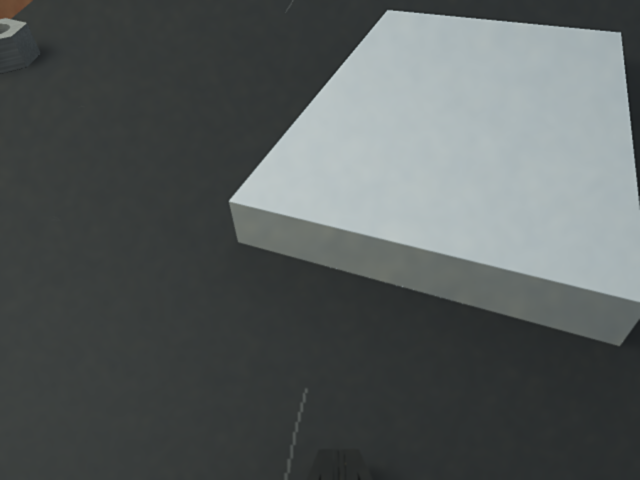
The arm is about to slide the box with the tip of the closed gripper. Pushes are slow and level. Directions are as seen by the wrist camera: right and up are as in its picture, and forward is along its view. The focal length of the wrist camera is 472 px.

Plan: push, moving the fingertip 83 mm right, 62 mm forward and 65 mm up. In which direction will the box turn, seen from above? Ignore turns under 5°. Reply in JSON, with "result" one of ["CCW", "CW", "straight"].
{"result": "CCW"}

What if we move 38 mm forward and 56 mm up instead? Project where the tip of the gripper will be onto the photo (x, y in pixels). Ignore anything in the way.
[334, 240]

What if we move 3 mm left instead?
[326, 462]
